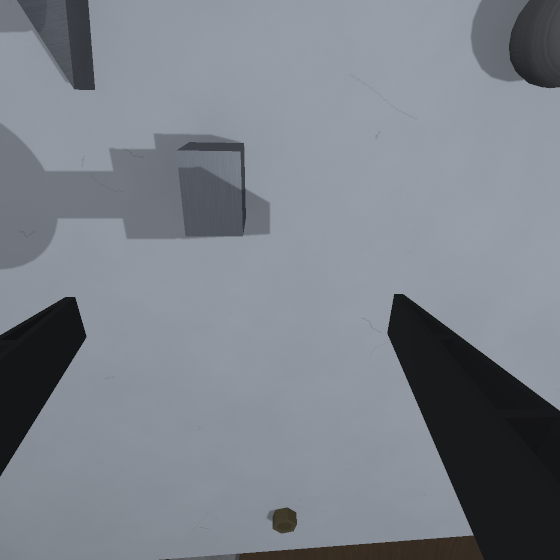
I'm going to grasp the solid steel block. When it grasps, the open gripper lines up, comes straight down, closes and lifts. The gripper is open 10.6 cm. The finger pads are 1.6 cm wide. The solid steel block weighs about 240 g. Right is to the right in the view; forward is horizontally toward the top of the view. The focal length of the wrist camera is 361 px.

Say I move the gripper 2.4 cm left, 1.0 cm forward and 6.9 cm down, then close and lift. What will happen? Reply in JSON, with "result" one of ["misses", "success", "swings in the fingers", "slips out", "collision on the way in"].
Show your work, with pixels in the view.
Open fingertips: [90, 225] and [304, 224]
Their height above the table: 1.7 cm
Way in: clear.
The fingers overlap it by 1.3 cm from their tips.
Width at the pads: 2.8 cm
Once gripped, the pads press on it head-on.
Weight: about 240 g
Center of mass: [215, 188], 1.6 cm horizontally from the middle of where it's gripped
The pads can hold that.
Answer: {"result": "success"}

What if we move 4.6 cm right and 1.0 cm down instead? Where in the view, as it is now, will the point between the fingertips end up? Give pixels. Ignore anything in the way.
[362, 298]

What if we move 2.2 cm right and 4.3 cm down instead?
[293, 262]

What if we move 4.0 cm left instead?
[119, 318]

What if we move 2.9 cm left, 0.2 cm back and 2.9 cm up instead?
[123, 381]

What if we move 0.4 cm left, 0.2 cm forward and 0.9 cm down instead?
[227, 297]

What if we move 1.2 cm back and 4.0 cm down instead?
[245, 289]

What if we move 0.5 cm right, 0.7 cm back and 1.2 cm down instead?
[254, 313]

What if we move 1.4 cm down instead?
[240, 295]
